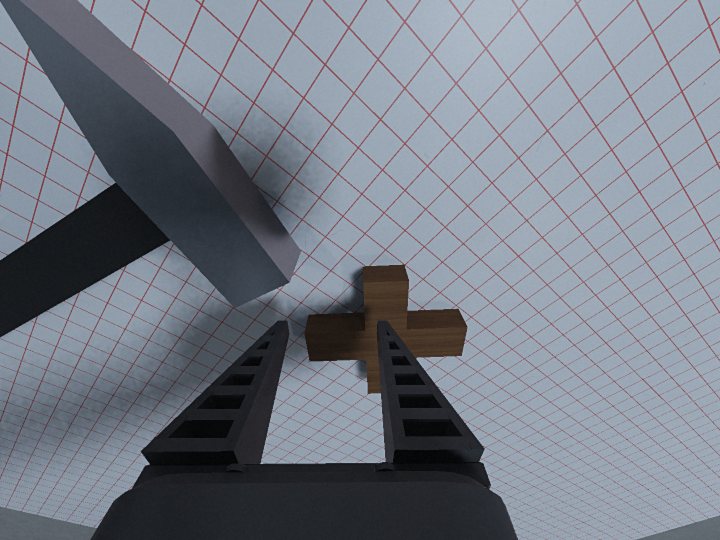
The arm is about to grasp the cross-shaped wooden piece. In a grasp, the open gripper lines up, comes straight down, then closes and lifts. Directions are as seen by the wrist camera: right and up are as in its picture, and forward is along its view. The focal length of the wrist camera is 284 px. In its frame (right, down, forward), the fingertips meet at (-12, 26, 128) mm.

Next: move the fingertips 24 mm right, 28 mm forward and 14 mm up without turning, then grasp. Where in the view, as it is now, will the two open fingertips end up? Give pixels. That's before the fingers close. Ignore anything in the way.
(344, 292) and (417, 292)

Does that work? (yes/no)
yes

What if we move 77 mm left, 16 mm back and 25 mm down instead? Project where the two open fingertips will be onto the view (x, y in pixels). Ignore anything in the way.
(83, 398) and (185, 398)

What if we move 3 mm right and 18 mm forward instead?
(302, 320) and (380, 320)

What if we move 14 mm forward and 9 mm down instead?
(295, 340) and (375, 340)
